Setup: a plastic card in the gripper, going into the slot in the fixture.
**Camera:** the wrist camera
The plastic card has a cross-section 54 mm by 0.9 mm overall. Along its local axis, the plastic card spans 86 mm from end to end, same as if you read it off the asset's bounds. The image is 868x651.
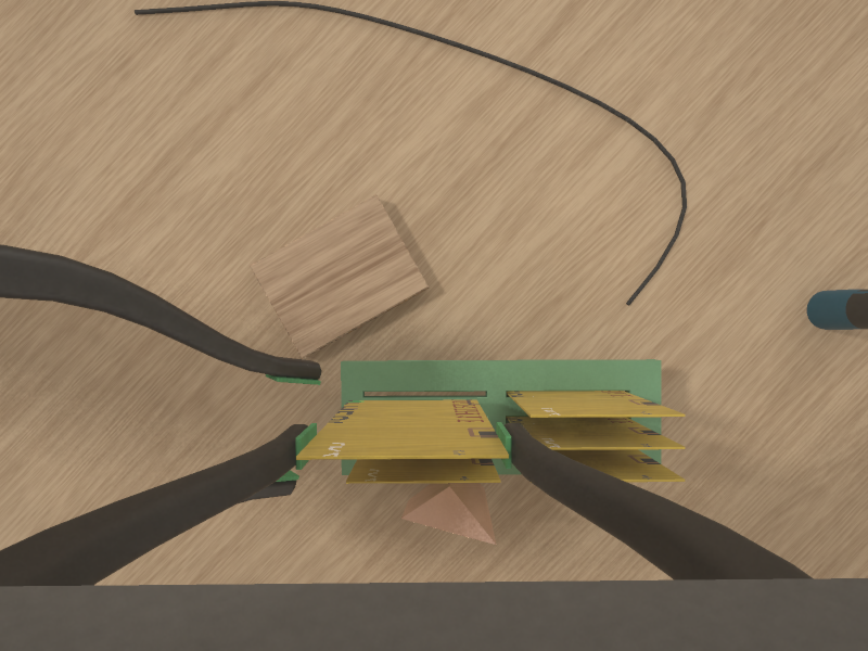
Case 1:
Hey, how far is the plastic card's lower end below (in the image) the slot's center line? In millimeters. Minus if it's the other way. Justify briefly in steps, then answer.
Tip at [413, 401], slot at [424, 394]
Gap along the axis ≈ 13.8 mm
Pushed straight in, it lands at [414, 396]
Its miss has a component of 1.5 px toward the bottom of the picture
Scale that way ≈ 2.22 px/mm
Offset = 1.5 / 2.22 = 0.7 mm
Final answer: 0.7

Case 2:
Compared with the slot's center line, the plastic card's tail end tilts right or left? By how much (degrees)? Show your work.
Tip at [413, 401]
50 mm back along its center line: [408, 426]
If it were straight, that would be at [407, 426]
The difference has a component of 0.9 px right
At about 3.09 px/mm, that's 0.9 / 3.09 = 0.3 mm
Its tail end leans asin(0.3 / 50) = 0° that way
Final answer: 0°
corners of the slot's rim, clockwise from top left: [362, 392], [487, 391], [487, 397], [362, 398]
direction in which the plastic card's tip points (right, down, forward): [-0.01, -0.02, 1.00]
